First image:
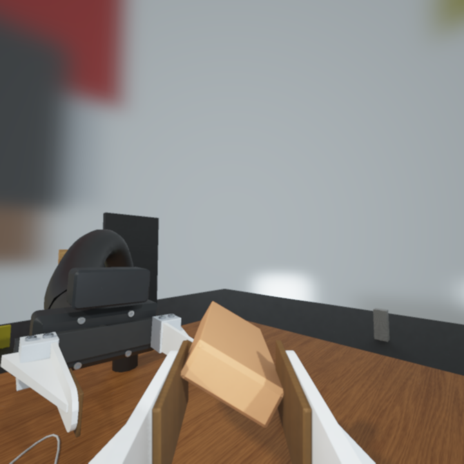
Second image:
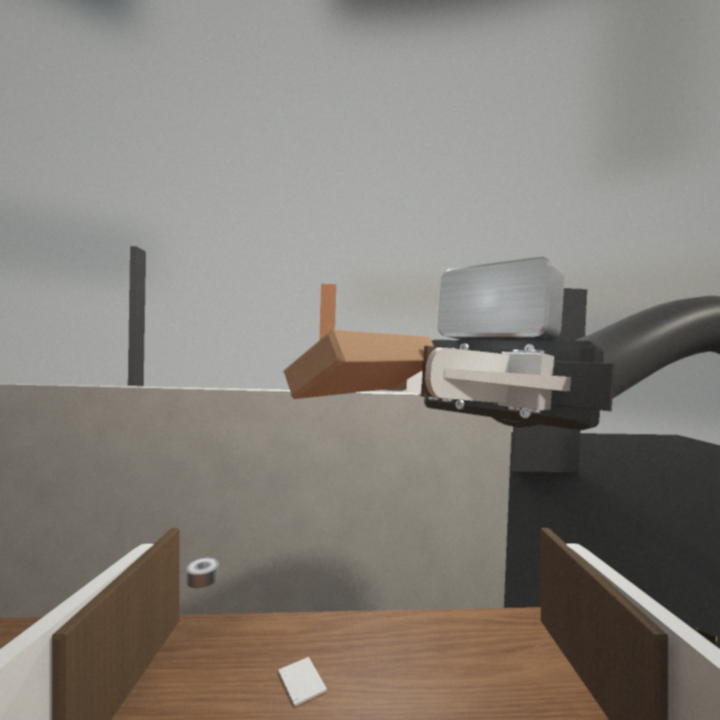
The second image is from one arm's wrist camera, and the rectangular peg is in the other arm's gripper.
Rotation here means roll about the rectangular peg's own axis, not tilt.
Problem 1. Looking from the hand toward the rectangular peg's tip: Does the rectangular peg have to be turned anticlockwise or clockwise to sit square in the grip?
anticlockwise
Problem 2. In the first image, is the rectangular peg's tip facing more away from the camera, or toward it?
away
